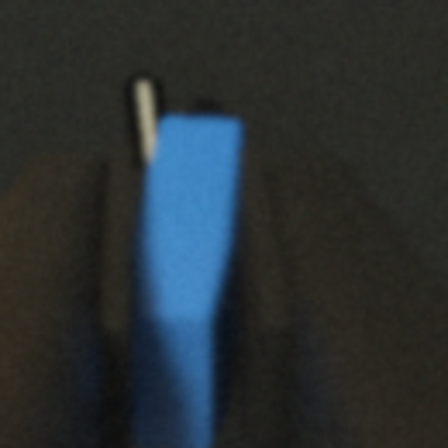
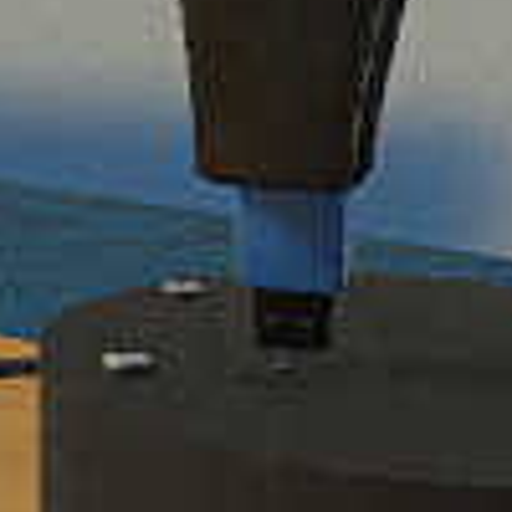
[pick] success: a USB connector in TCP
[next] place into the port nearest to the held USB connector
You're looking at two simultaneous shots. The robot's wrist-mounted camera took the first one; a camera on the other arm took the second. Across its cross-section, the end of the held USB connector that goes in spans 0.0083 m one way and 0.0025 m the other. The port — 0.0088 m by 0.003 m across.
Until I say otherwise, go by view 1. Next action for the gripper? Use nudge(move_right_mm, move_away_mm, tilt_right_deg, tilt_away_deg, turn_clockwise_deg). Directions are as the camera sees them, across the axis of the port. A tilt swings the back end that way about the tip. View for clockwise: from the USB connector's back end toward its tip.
nudge(-4.4, -0.4, 5, 1, -7)
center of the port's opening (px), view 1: (147, 127)
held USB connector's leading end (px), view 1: (207, 148)
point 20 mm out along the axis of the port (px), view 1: (141, 265)
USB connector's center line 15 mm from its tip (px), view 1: (192, 247)
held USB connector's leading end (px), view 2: (291, 346)
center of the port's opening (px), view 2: (278, 381)
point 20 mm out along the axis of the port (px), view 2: (289, 188)
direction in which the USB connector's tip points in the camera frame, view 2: [-0.03, 0.93, 0.38]
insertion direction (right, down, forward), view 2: [-0.06, 0.95, 0.30]
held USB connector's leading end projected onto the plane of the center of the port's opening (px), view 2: (290, 370)
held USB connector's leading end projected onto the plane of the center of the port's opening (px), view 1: (206, 132)
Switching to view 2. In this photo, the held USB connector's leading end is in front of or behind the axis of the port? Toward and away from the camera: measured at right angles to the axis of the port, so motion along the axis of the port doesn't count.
behind
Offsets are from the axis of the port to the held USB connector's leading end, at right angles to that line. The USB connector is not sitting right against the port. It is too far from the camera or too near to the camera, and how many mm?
Too far from the camera, by 4 mm.
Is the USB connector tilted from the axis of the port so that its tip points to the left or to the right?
right
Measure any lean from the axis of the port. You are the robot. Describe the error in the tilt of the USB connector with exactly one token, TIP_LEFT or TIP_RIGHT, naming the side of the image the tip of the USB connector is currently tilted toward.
TIP_RIGHT
